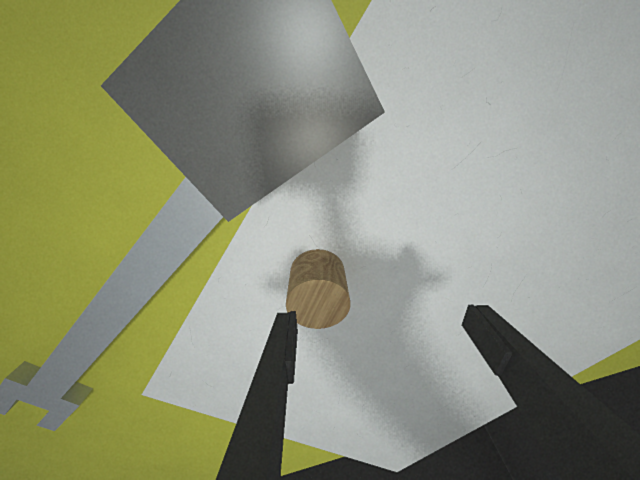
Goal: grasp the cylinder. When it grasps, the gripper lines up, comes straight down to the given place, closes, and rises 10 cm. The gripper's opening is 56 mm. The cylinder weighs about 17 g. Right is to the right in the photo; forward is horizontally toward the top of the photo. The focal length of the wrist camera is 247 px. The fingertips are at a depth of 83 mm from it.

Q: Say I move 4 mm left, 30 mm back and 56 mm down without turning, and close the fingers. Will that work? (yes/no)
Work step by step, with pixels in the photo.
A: Open fingertips: (298, 284) and (392, 281)
Their height above the table: 13 mm
Way in: a finger hits the cylinder at (294, 310).
Answer: no

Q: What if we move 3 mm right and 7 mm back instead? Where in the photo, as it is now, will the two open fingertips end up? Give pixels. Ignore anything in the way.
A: (306, 334) and (467, 328)

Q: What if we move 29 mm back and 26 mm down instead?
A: (303, 322) and (418, 317)

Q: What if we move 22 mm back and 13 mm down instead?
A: (301, 334) and (433, 329)

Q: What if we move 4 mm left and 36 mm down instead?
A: (293, 262) and (414, 257)

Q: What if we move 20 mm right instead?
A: (355, 319) and (521, 313)

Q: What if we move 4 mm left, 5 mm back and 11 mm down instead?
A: (289, 307) and (436, 302)

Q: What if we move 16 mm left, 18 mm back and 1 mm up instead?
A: (256, 357) and (408, 351)
